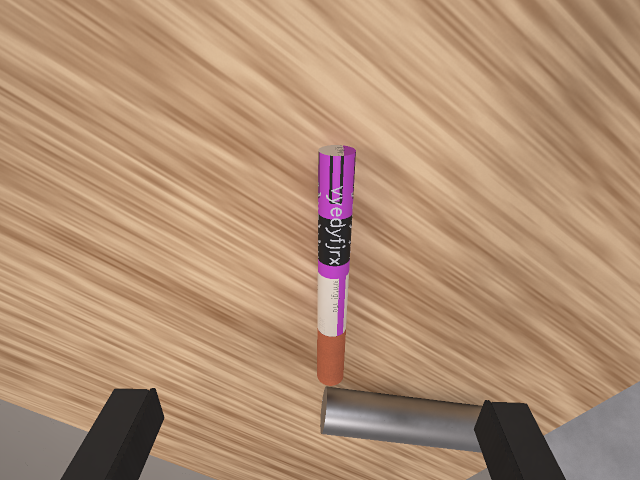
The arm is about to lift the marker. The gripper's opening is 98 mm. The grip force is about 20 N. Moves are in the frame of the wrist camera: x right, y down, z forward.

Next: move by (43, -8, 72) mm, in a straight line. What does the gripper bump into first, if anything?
Nothing

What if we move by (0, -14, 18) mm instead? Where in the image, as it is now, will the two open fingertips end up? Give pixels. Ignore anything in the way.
(182, 341) and (457, 351)

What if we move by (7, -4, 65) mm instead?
(232, 336) and (435, 343)

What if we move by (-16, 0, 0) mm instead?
(108, 402) and (425, 413)

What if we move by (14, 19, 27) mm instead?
(228, 421) and (484, 430)
